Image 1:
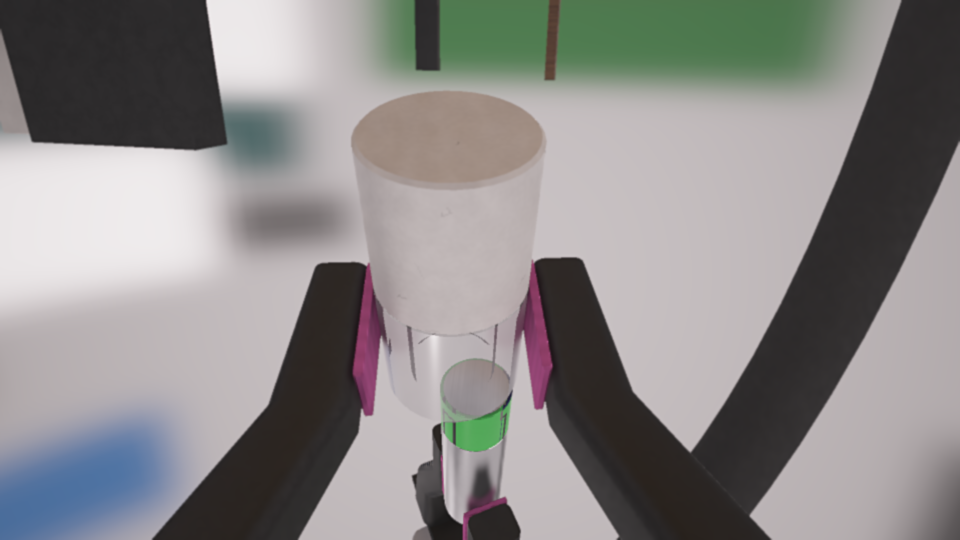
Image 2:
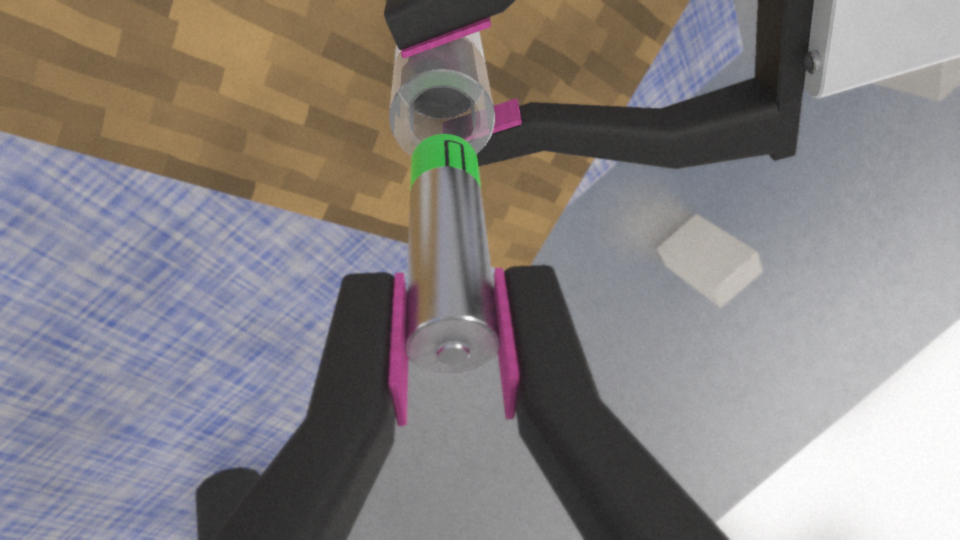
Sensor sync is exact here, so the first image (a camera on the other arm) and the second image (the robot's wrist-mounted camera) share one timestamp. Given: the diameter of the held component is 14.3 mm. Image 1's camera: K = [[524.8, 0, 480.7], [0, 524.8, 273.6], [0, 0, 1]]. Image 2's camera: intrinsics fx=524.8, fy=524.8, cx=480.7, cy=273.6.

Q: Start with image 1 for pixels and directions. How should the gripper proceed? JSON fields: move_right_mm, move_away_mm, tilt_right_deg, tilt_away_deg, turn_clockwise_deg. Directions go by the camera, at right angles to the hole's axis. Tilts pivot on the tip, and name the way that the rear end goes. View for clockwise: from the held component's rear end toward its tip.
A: {"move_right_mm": -4.4, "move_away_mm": -1.8, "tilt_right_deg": 0, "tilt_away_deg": 0, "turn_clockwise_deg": 0}
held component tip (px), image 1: [476, 386]
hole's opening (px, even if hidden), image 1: [452, 365]
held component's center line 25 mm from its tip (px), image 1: [474, 450]
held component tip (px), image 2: [444, 162]
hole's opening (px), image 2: [442, 121]
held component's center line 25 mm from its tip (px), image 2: [447, 238]
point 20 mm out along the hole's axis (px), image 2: [445, 172]
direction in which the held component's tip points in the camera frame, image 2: [-0.08, -0.71, 0.71]
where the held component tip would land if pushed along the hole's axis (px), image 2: [443, 140]
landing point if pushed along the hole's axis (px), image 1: [477, 357]
